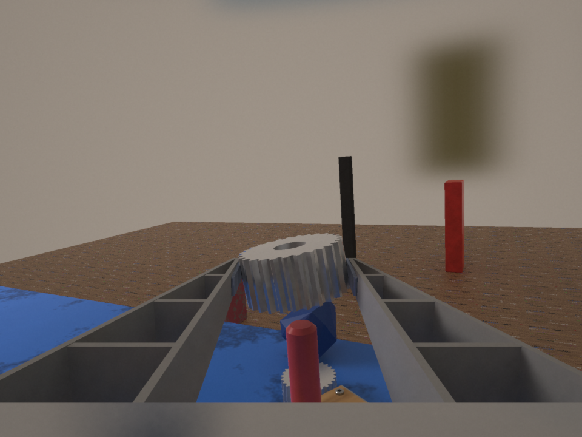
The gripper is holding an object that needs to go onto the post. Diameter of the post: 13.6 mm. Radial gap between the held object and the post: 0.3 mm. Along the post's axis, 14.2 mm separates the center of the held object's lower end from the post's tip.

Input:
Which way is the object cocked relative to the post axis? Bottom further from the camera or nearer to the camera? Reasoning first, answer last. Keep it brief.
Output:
If it were straight, the object would be seen about 71° from end-on
It's seen about 73° from end-on
Its tail end leans 73 - 71 = 2° further from the camera, so its bottom points nearer to the camera
Answer: Nearer
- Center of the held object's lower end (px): (298, 293)
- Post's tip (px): (300, 324)
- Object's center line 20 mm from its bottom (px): (290, 248)
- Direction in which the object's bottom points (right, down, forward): [0.18, 0.98, 0.12]
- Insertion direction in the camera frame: [0.07, 0.99, 0.15]
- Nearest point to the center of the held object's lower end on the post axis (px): (298, 293)
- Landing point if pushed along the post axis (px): (300, 324)
